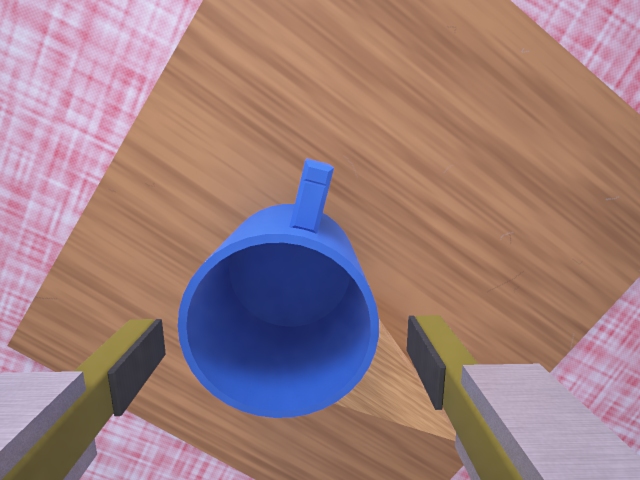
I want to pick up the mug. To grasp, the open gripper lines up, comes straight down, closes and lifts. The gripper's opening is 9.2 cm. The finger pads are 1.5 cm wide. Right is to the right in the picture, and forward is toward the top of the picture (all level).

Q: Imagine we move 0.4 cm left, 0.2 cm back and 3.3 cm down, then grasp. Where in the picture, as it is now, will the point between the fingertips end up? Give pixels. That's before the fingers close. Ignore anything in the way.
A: (282, 305)

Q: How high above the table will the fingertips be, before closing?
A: 5.9 cm

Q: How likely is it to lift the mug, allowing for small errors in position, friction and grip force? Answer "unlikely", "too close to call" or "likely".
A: likely

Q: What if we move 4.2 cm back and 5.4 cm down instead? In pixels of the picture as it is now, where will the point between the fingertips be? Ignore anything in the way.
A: (294, 357)

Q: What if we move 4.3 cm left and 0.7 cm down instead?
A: (180, 327)

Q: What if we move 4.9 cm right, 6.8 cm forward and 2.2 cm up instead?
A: (451, 150)

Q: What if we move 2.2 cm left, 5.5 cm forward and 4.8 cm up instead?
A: (166, 212)

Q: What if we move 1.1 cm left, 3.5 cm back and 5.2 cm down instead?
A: (274, 347)

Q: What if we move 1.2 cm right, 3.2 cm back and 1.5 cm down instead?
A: (317, 384)

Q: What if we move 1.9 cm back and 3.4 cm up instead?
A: (280, 445)

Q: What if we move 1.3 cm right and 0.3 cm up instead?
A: (321, 338)
